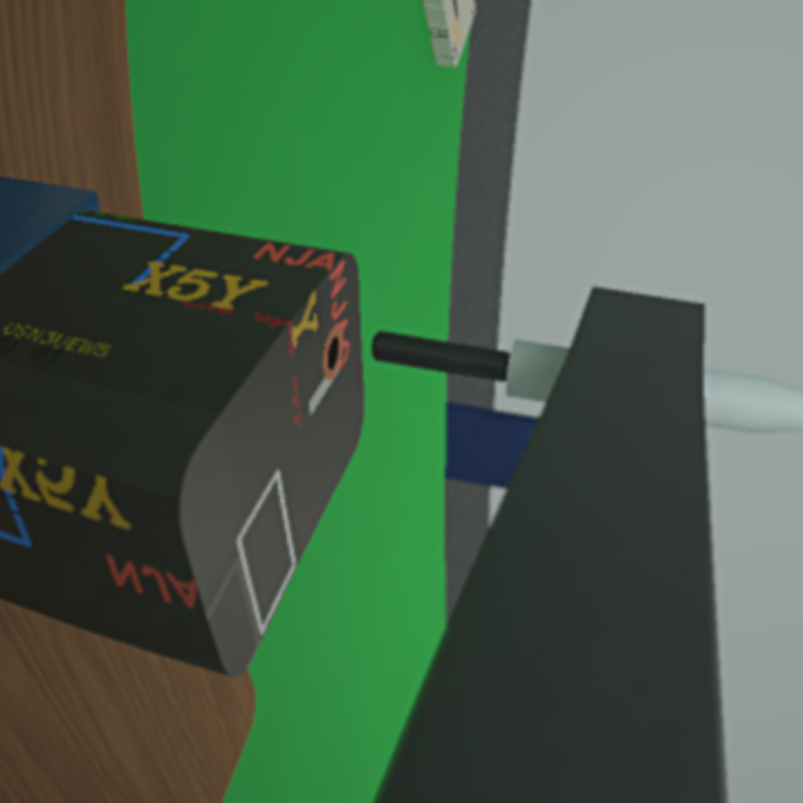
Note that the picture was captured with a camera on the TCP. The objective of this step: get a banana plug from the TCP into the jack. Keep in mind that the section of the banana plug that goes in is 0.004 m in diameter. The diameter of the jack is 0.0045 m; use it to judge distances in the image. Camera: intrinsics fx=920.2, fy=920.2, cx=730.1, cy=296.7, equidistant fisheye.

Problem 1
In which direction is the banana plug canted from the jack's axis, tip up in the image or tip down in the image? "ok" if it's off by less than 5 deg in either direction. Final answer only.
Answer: ok
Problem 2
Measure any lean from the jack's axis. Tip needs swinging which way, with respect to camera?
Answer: Away from the camera.
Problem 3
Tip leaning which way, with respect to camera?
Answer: Toward the camera.
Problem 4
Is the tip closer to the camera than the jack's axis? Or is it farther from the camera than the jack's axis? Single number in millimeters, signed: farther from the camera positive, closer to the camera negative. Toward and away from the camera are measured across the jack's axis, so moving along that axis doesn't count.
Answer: -1.4
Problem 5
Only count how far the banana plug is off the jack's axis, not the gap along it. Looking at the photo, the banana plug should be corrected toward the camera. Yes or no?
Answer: No
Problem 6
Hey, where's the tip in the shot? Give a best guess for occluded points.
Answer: (374, 344)
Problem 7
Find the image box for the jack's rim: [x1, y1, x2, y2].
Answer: [326, 336, 339, 370]
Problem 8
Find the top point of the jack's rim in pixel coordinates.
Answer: (335, 336)
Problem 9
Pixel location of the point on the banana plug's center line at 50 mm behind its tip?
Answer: (763, 405)
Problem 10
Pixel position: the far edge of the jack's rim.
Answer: (338, 354)
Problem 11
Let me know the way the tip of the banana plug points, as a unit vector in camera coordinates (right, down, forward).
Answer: [-0.98, -0.15, -0.11]
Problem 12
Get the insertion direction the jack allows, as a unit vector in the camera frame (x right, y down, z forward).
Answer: [-0.99, -0.15, -0.07]
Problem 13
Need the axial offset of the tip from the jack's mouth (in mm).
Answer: 5.8 mm
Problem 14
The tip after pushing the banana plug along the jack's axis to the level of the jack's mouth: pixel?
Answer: (332, 337)
